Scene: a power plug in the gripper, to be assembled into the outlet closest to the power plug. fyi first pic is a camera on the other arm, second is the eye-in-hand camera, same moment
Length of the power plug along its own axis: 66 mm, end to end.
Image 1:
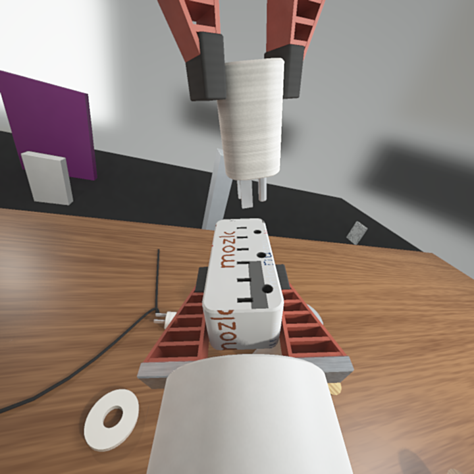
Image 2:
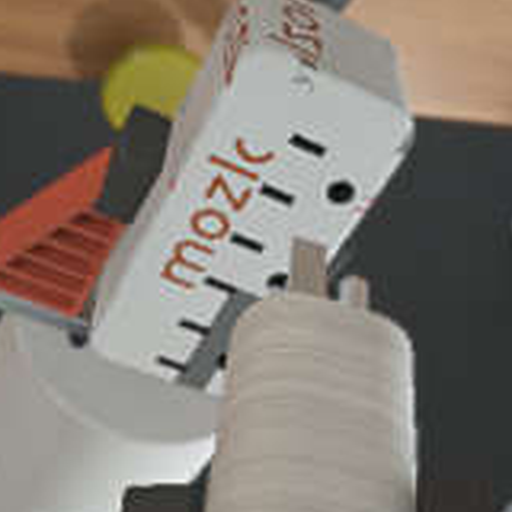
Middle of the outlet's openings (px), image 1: [249, 232]
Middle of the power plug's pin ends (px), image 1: [253, 201]
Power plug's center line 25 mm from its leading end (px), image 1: [251, 160]
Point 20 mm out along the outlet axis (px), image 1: [249, 206]
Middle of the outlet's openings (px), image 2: [315, 181]
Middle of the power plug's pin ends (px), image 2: [323, 275]
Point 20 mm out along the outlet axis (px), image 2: [319, 241]
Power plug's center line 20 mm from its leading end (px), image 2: [319, 354]
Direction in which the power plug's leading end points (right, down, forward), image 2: [0.05, -0.70, 0.71]
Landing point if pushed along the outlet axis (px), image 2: [317, 199]
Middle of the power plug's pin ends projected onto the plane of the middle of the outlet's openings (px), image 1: [253, 234]
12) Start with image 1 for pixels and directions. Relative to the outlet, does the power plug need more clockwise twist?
Yes.
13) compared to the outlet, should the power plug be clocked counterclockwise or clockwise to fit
clockwise
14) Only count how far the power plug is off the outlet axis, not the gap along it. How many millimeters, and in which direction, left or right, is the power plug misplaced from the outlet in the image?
2.8 mm, right
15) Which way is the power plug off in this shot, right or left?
It's off to the right.
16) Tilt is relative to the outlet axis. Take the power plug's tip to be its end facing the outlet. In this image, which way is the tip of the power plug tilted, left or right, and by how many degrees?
Right, 2 degrees
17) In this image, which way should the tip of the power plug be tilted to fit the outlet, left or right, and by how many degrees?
Left, 2 degrees
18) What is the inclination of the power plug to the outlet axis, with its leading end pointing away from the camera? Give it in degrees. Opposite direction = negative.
5
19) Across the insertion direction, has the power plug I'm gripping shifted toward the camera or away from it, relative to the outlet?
It has shifted toward the camera.
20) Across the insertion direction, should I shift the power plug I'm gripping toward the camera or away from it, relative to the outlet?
I should shift it away from the camera.
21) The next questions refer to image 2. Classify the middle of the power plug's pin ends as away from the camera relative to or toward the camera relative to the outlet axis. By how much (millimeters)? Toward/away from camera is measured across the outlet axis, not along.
Away, 4.3 mm
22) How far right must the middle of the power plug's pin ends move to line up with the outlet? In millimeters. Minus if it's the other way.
-0.3
